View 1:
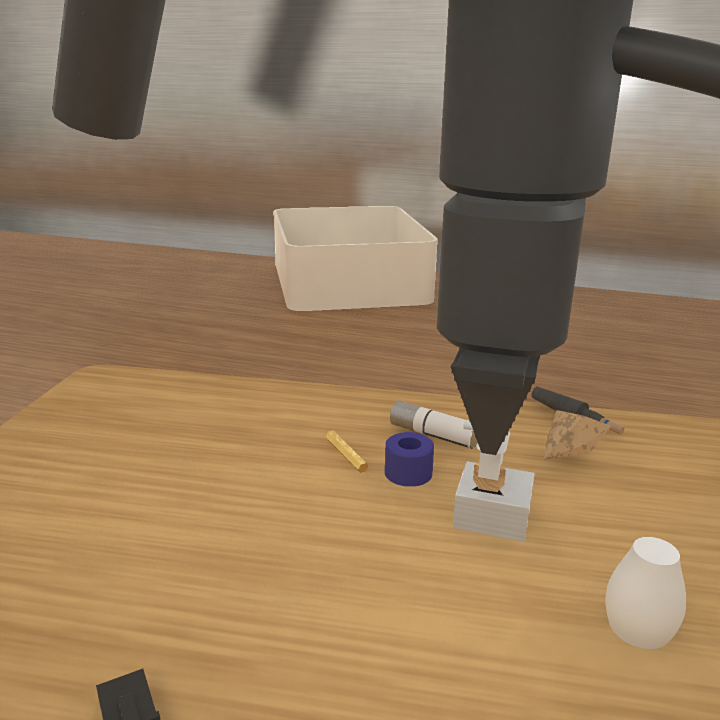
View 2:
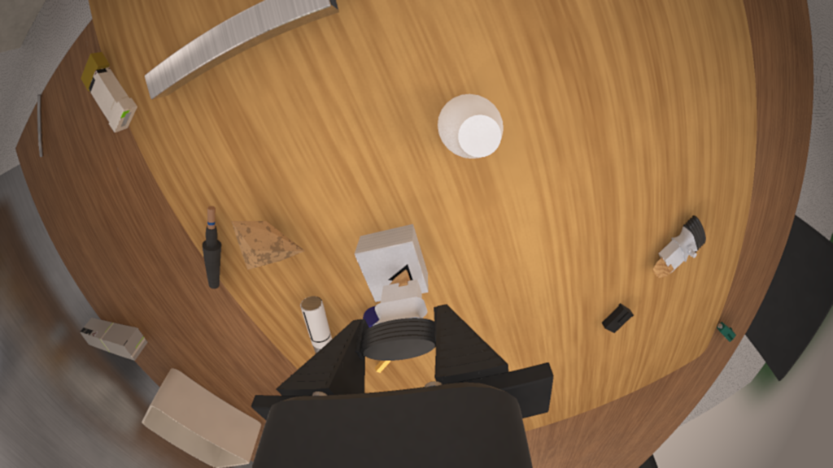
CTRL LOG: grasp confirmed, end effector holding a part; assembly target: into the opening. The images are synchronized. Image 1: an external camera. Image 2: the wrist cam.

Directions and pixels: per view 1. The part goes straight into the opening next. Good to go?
Yes. It's lined up and straight, so push it straight in.
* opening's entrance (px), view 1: (488, 487)
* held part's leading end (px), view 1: (488, 487)
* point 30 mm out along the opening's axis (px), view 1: (494, 429)
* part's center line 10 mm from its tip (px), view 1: (490, 468)
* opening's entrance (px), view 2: (403, 276)
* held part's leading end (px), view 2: (403, 277)
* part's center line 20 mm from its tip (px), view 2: (401, 303)
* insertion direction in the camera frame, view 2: [0.01, -0.49, 0.87]
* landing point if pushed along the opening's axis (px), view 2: (403, 276)
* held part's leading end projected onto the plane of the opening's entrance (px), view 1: (488, 487)
